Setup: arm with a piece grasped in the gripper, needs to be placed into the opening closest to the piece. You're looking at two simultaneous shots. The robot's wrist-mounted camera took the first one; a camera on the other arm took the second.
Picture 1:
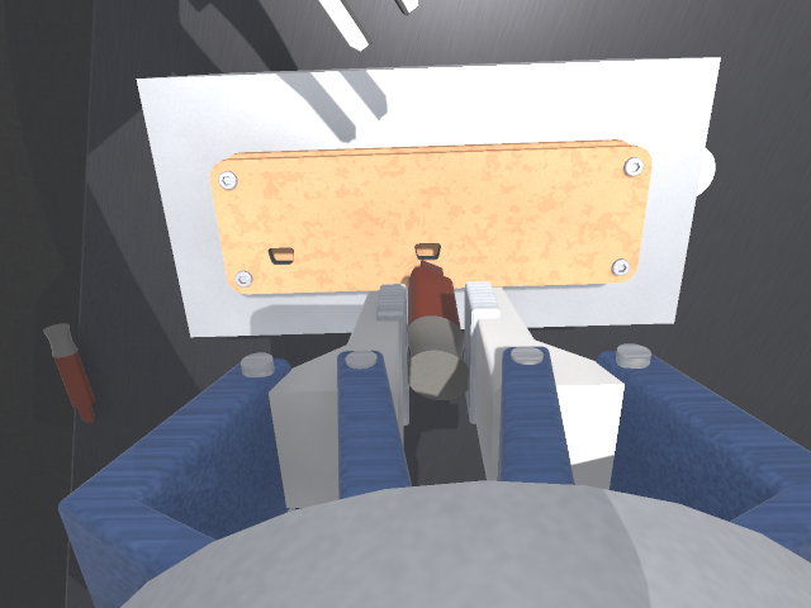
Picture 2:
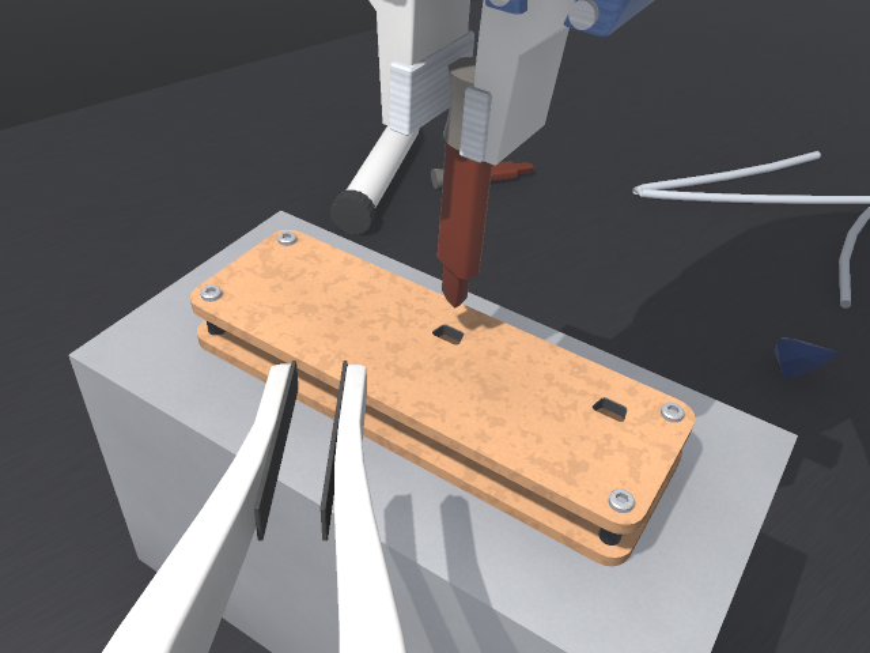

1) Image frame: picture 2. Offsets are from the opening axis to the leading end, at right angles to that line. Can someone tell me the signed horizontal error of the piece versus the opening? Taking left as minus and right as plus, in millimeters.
+0.7 mm
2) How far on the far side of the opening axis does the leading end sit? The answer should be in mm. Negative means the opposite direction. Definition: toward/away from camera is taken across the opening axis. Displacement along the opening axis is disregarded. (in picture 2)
+1.4
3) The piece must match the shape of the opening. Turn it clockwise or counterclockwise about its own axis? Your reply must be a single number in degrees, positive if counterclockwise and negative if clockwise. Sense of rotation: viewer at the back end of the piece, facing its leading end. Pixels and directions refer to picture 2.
+24
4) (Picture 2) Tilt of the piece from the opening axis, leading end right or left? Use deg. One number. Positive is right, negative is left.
-1
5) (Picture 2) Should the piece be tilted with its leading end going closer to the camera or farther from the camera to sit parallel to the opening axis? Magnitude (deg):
0°
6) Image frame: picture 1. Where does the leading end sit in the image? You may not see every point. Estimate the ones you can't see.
(429,266)
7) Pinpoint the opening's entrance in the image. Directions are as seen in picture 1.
(427,251)
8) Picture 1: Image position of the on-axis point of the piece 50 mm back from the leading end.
(436,348)
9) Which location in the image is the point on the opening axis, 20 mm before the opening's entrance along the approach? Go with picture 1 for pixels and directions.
(430,274)
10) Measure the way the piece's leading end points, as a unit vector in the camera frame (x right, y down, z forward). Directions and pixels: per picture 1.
[0.01, -0.41, 0.91]
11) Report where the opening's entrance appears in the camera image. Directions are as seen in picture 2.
(449,333)
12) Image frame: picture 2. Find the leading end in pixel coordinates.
(454,302)
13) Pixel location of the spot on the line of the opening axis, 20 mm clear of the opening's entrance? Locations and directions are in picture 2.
(454,272)
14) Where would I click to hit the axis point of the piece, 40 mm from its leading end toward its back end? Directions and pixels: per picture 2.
(468,161)
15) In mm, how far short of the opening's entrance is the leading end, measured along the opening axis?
9.3 mm
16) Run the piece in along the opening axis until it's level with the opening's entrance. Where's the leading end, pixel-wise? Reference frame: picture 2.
(452,330)
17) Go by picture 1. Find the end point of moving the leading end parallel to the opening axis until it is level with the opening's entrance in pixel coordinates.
(428,256)
